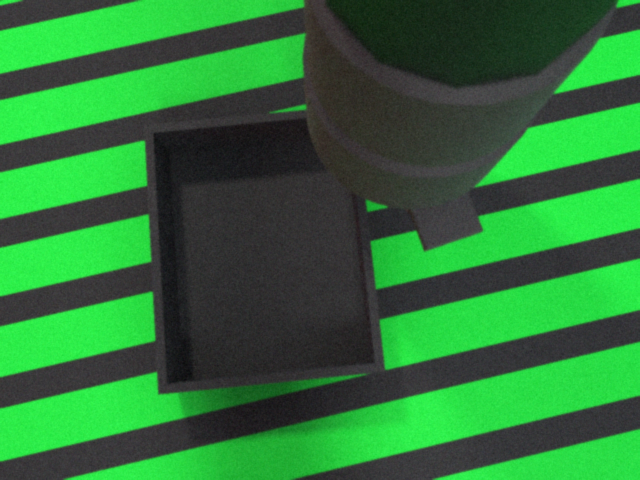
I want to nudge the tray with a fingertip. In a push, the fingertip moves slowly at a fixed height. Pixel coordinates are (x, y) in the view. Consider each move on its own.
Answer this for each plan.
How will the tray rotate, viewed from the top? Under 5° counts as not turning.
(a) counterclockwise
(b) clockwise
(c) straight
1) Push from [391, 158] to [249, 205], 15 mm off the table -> a
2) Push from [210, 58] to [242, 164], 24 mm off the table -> c
